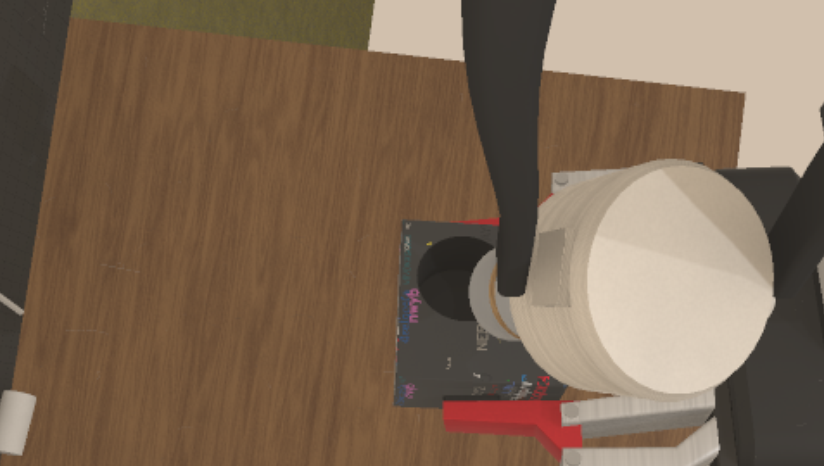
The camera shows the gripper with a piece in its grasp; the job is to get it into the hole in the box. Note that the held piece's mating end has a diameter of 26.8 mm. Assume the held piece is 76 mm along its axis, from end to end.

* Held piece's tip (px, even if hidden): (510, 292)
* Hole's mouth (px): (464, 277)
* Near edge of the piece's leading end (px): (493, 333)
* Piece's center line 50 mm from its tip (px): (610, 286)
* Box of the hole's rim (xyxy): [417, 236, 512, 321]
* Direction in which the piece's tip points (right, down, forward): [-0.36, -0.08, 0.93]
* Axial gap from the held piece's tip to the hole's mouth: 25.4 mm
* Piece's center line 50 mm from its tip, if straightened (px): (547, 188)
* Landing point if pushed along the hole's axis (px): (497, 331)

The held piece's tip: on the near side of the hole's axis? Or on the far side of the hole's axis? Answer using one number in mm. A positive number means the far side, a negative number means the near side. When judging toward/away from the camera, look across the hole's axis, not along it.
-15.0

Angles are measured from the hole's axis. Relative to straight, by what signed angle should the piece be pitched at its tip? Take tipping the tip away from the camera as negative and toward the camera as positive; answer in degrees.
+20°

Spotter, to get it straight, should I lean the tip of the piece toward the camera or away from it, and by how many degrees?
Toward the camera, 20°

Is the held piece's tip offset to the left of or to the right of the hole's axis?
Right

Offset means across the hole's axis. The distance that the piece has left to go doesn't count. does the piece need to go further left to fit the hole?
yes

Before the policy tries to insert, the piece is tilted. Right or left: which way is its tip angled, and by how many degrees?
Left, 23 degrees

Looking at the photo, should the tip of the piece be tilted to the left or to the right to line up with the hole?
To the right.
